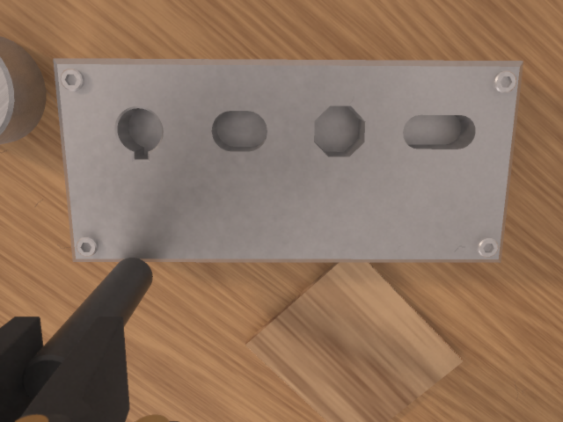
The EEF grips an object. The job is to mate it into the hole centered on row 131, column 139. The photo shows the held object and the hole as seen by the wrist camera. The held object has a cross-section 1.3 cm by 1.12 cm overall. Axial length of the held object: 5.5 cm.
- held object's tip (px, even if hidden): (133, 275)
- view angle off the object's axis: 26°
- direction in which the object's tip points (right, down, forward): [-0.01, -0.24, 0.97]
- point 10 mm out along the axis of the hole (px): (128, 134)
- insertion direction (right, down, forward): [-0.01, -0.24, 0.97]
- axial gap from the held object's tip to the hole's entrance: 1.1 mm
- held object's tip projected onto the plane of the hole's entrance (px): (134, 273)
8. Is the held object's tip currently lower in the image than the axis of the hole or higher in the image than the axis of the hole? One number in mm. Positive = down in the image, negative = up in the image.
41.0
